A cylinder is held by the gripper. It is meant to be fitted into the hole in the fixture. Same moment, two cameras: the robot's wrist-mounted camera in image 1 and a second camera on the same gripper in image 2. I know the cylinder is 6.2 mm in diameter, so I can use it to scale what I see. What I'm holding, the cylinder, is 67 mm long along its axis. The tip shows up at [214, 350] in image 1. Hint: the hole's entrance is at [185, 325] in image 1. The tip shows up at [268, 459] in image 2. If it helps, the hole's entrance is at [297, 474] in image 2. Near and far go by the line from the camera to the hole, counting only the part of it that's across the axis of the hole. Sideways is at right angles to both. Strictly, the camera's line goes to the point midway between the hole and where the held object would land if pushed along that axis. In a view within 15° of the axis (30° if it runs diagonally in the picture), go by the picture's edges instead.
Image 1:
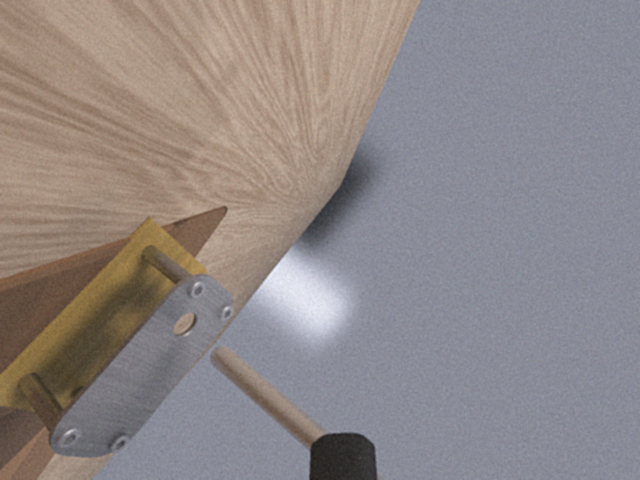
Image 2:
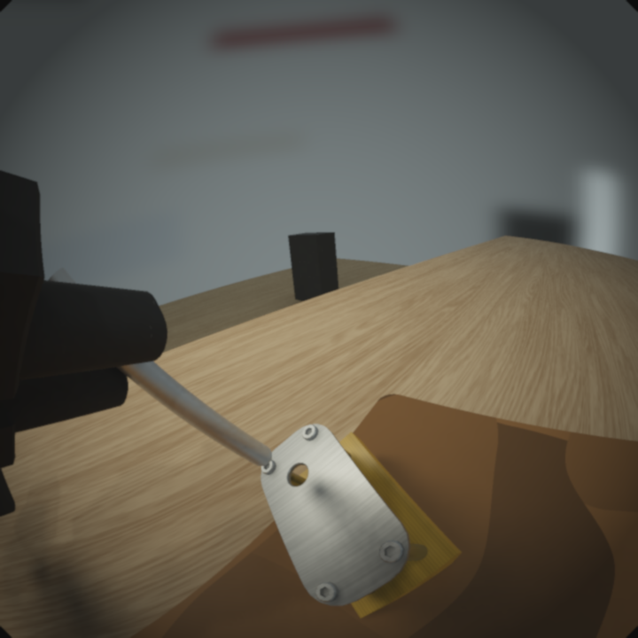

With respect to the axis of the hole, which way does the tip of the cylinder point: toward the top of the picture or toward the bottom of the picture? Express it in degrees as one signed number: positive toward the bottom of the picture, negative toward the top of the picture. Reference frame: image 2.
0
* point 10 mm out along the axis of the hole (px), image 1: [207, 343]
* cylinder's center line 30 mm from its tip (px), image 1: [294, 420]
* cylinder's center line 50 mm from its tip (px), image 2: [109, 339]
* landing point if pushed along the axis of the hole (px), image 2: [297, 475]
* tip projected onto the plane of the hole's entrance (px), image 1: [185, 325]
